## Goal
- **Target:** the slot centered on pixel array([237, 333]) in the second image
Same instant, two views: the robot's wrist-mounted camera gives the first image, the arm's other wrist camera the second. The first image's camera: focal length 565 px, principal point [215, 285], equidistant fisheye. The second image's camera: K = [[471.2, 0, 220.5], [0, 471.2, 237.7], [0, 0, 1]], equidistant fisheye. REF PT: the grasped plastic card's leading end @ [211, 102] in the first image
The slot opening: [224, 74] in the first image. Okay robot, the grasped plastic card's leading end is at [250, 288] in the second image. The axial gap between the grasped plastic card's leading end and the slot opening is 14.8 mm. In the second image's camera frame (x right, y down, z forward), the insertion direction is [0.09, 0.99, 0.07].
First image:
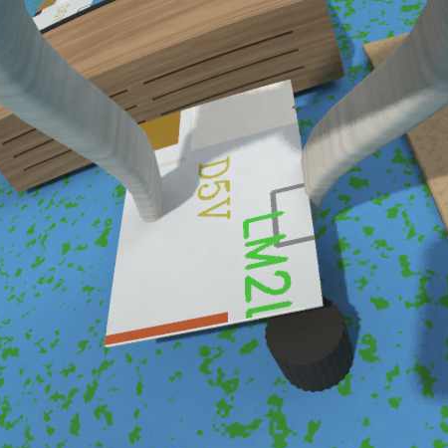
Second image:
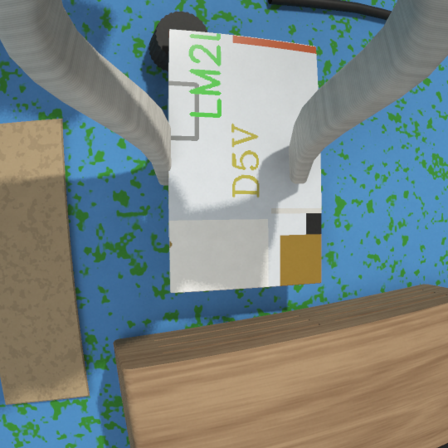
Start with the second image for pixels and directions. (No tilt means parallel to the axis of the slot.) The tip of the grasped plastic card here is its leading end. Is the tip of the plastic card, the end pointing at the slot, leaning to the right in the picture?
No
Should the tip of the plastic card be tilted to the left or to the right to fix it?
The tip should be tilted to the right.
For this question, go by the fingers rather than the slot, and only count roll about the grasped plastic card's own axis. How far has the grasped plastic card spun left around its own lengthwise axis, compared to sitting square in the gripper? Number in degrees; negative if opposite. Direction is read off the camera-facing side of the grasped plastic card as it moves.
-19
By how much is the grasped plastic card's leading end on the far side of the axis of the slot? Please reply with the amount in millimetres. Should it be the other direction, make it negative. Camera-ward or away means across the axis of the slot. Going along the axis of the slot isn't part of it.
1.6
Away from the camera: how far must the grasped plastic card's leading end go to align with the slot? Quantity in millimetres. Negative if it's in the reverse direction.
-1.6
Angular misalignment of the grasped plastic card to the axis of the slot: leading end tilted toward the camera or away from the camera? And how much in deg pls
2° toward
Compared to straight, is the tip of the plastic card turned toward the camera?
Yes
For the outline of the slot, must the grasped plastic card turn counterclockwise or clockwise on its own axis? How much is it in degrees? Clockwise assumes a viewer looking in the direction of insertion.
0°
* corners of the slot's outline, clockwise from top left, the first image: [154, 97], [295, 49], [296, 52], [156, 100]
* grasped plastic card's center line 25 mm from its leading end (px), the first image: [210, 151]
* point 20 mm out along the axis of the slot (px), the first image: [229, 106]
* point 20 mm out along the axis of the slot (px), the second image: [232, 275]
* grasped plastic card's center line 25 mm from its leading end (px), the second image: [249, 212]
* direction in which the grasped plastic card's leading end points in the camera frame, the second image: [0.01, 1.00, 0.05]
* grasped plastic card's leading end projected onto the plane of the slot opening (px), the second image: [253, 330]
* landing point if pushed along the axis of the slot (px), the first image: [208, 78]
